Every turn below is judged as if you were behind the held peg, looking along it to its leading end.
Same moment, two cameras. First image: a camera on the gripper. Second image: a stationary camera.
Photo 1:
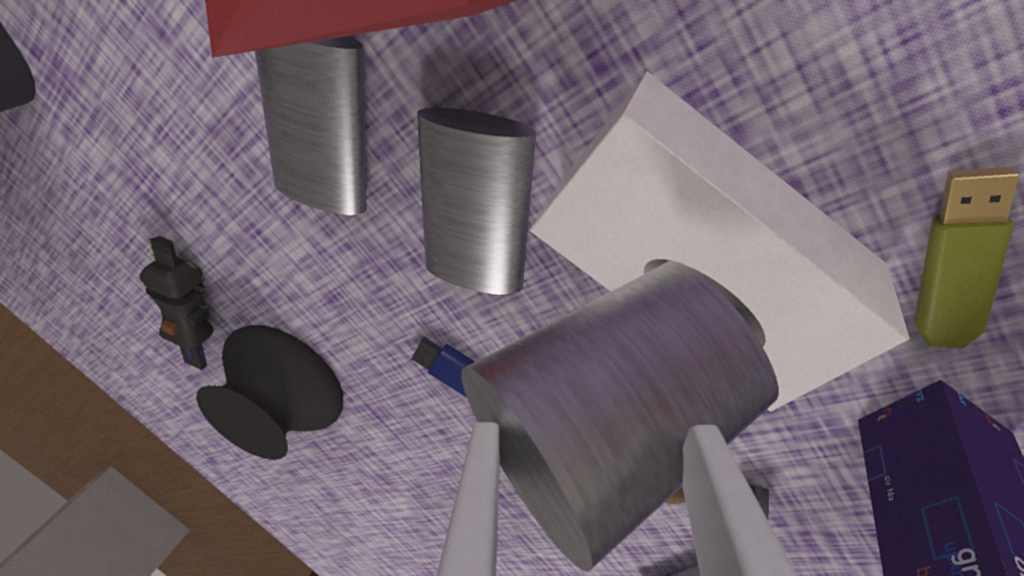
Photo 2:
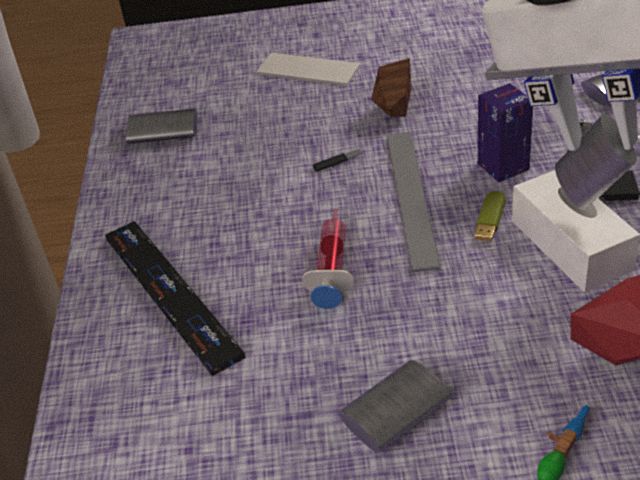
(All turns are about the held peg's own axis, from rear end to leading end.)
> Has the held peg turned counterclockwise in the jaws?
no

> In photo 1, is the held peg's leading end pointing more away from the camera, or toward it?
away

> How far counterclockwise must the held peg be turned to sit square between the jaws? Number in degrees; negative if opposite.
33
